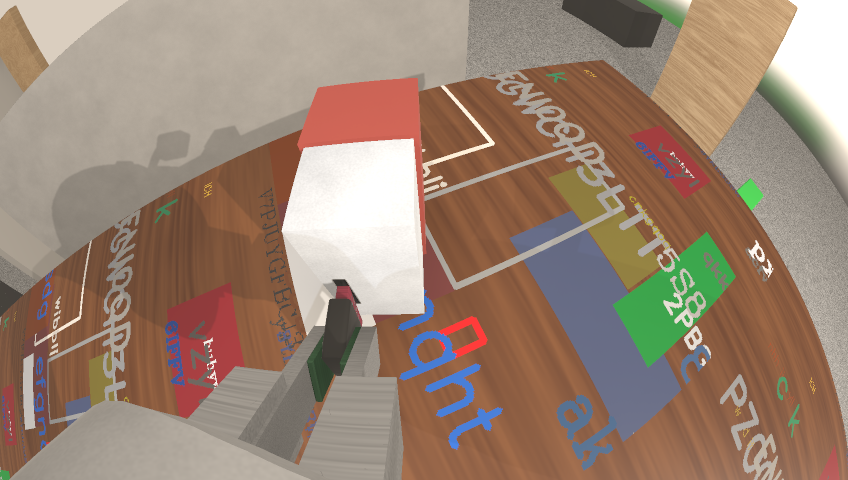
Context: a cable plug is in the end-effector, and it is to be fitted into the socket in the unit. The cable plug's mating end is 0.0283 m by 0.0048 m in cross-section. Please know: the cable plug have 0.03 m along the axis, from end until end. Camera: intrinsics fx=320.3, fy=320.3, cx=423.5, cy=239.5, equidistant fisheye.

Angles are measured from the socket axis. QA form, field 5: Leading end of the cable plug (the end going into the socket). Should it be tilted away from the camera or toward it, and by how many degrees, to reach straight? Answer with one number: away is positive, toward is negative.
-12°
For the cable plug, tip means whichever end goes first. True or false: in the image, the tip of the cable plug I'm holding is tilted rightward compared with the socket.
True
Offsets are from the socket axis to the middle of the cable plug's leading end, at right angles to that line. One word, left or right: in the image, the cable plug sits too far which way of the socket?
right
